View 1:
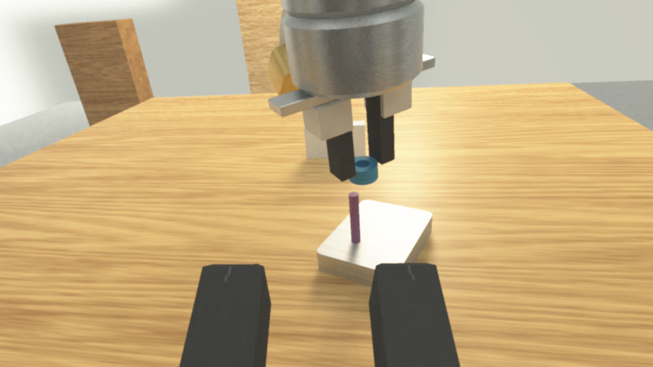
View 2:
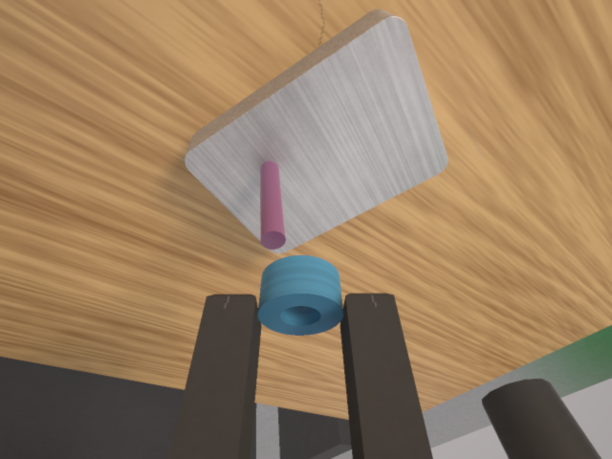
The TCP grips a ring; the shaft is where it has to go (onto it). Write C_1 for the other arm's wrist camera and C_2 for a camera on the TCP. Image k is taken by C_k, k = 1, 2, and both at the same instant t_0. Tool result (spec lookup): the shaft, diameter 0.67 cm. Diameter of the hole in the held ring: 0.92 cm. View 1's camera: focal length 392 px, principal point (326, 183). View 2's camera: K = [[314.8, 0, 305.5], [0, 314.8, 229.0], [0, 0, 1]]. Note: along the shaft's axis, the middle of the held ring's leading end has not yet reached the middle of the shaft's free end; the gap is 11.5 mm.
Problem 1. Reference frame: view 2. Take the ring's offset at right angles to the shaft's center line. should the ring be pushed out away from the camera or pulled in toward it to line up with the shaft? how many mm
pulled in toward the camera, 3 mm

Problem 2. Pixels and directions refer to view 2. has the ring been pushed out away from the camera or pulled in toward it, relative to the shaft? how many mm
pushed out away from the camera, 3 mm
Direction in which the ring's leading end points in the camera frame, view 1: [0.11, 0.83, 0.55]
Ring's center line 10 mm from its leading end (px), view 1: (362, 163)
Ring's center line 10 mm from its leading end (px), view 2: (300, 315)
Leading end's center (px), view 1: (363, 177)
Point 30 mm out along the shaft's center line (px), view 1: (351, 151)
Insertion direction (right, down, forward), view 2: [-0.11, -0.65, 0.75]

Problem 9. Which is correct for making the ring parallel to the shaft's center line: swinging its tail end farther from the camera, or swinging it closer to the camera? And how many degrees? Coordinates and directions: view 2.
Closer, 5.3°
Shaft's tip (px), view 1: (353, 194)

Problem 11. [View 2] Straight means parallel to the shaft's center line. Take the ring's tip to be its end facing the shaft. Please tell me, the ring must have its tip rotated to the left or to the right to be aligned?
To the left.

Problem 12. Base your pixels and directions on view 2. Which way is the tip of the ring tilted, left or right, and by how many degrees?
Right, 5.7 degrees
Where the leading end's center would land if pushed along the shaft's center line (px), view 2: (296, 246)
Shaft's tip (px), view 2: (273, 240)
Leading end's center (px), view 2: (300, 278)
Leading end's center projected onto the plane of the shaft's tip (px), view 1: (363, 193)
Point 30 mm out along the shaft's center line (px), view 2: (278, 344)
